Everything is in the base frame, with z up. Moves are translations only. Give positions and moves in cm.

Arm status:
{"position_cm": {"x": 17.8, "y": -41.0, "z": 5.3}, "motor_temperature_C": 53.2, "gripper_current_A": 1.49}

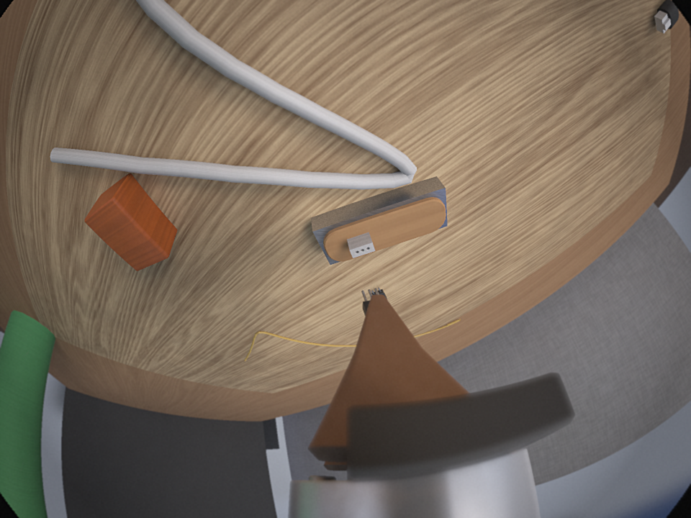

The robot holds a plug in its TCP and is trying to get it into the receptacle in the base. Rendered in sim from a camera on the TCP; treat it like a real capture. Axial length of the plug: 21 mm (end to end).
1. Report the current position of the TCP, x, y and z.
{"x": 17.8, "y": -41.0, "z": 5.3}
